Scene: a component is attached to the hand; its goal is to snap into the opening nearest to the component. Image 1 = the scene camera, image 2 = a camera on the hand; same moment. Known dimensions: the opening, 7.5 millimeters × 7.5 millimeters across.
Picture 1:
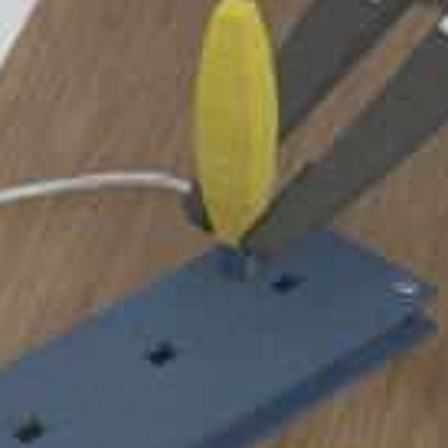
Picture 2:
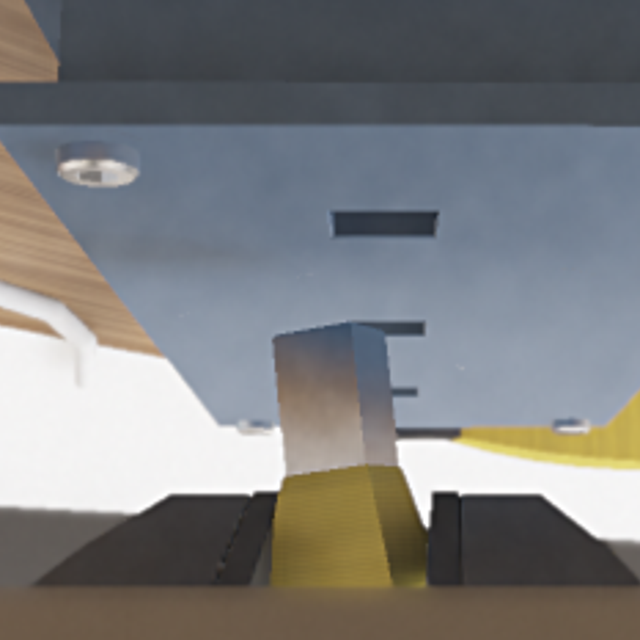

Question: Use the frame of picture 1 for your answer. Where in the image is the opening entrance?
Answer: x=283, y=280
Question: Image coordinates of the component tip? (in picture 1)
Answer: x=239, y=271
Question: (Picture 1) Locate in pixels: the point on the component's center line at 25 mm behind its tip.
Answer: x=237, y=190
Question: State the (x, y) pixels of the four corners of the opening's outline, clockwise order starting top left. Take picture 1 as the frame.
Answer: x=262, y=280, x=284, y=267, x=305, y=279, x=282, y=293
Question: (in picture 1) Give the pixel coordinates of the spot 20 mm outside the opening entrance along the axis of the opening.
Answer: x=278, y=212
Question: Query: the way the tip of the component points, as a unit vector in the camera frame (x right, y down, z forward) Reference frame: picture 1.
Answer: [-0.04, 0.62, 0.78]
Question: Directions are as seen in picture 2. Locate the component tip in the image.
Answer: x=329, y=332
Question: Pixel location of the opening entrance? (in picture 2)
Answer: x=383, y=225
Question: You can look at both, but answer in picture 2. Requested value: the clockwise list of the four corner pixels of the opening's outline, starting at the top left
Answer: x=329, y=212, x=437, y=212, x=434, y=237, x=333, y=237
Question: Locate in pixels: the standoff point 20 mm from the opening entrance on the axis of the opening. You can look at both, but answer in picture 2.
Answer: x=383, y=505
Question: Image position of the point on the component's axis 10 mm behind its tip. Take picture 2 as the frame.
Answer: x=342, y=462
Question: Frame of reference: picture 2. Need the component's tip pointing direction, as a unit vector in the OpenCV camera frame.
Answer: [-0.11, -0.97, 0.22]
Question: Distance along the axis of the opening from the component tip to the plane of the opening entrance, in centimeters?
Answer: 0.6 cm
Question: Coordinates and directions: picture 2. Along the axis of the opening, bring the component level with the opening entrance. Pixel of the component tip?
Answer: x=330, y=257
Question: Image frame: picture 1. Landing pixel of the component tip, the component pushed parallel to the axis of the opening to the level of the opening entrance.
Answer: x=241, y=291
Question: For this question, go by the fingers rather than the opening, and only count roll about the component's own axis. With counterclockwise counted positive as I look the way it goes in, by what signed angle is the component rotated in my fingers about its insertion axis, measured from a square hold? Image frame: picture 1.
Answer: 21.0°
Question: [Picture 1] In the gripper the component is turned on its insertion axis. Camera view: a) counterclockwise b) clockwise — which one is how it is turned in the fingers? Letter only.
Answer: a
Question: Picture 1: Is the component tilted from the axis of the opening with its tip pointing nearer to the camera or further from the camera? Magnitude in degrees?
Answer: 5.5° further
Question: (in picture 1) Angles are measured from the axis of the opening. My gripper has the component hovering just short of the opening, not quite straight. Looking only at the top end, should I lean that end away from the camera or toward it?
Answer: Away from the camera.
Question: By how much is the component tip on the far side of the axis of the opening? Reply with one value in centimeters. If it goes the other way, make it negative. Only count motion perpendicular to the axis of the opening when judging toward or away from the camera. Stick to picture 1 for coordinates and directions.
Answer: -0.3
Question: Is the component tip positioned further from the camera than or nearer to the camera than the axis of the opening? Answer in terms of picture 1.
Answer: Nearer
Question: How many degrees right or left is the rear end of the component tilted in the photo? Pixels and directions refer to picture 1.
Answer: 2.9° right.
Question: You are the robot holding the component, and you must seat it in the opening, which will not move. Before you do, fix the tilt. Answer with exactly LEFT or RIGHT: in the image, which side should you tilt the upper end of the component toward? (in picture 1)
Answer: LEFT
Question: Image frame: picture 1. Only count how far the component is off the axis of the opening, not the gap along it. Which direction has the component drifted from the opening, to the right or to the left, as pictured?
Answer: It has drifted to the left.
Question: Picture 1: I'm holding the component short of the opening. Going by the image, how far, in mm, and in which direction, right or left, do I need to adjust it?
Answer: 11 mm, right
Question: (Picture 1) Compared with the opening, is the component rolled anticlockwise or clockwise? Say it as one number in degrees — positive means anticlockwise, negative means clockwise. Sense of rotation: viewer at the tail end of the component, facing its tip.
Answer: 23.1
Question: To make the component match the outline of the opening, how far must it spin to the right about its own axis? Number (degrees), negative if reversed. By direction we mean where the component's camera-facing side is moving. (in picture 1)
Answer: -23.1
